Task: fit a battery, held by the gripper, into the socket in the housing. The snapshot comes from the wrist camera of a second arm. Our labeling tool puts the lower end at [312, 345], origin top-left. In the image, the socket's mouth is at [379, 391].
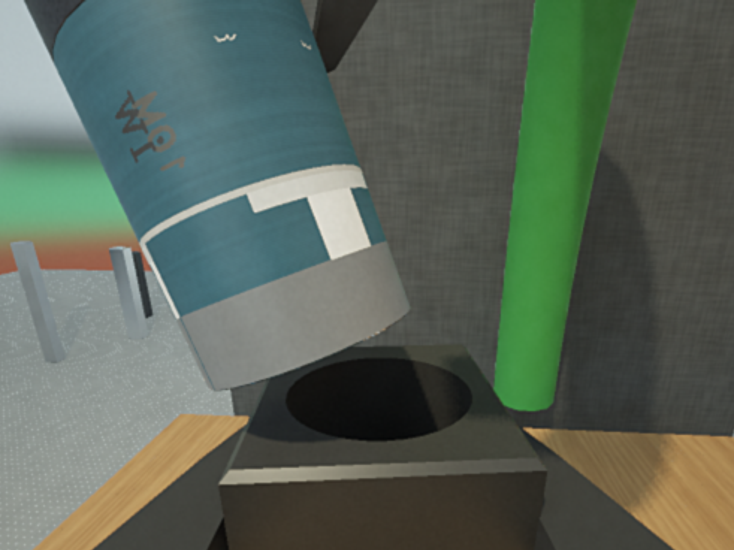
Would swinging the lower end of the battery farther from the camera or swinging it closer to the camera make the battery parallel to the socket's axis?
Farther

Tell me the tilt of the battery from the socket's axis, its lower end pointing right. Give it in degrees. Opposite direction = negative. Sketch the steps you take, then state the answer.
Lower end at [312, 345]
30 mm back along its center line: [233, 153]
If it were straight, that would be at [298, 134]
The difference has a component of 72.4 px left
At about 7.36 px/mm, that's 72.4 / 7.36 = 9.8 mm
Its top leans asin(9.8 / 30) = 19° that way, so its lower end points right
Answer: 19

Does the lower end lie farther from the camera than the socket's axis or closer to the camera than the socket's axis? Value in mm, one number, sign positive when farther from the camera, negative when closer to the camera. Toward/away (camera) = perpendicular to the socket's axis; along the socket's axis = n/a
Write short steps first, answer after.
Lower end at [312, 345], socket at [379, 391]
Gap along the axis ≈ 11.7 mm
Pushed straight in, it lands at [316, 411]
Its miss has a component of 16.7 px closer to the camera
Scale that way ≈ 2.62 px/mm
Offset = 16.7 / 2.62 = 6.4 mm
Answer: -6.4

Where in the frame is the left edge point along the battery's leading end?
[214, 382]

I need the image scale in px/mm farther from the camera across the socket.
2.4

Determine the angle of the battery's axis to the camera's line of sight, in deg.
82°

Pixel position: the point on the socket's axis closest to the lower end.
[378, 330]
